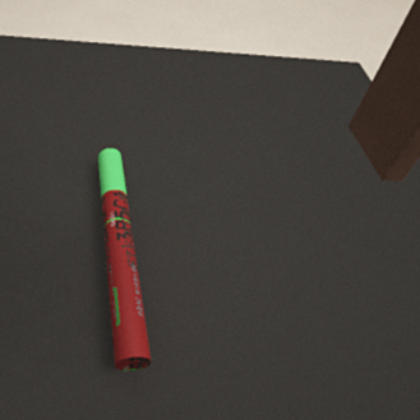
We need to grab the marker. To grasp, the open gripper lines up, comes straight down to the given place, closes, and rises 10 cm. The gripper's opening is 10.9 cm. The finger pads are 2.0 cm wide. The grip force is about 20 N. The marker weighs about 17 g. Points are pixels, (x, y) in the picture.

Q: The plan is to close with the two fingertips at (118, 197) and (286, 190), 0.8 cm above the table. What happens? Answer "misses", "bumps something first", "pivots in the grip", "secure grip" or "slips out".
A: bumps something first
